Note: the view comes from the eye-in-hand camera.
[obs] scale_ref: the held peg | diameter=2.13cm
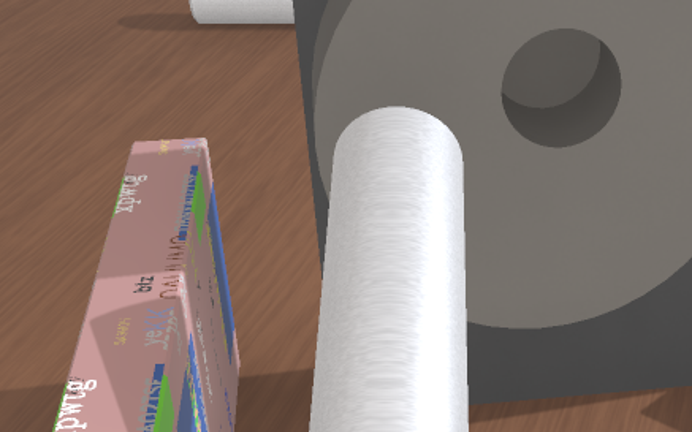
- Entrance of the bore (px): (561, 89)
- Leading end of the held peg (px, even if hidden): (398, 158)
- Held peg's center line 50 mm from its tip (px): (391, 360)
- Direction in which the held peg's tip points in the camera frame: [-0.03, -0.73, 0.68]
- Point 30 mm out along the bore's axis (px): (592, 153)
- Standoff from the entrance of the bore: 19.2 mm
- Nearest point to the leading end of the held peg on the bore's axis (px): (580, 128)
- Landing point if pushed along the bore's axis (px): (391, 117)
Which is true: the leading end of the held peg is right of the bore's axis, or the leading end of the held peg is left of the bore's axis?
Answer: Left
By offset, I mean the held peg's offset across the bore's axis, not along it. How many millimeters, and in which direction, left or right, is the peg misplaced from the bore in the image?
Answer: 30.1 mm, left
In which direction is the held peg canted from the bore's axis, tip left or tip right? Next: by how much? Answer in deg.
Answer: Right, 9 degrees
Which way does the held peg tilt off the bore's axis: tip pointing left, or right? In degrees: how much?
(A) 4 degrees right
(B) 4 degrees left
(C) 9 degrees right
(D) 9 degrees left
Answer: C
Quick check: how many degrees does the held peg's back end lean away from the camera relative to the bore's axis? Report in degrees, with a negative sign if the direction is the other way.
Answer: +10
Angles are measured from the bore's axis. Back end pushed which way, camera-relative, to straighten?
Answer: Toward the camera.
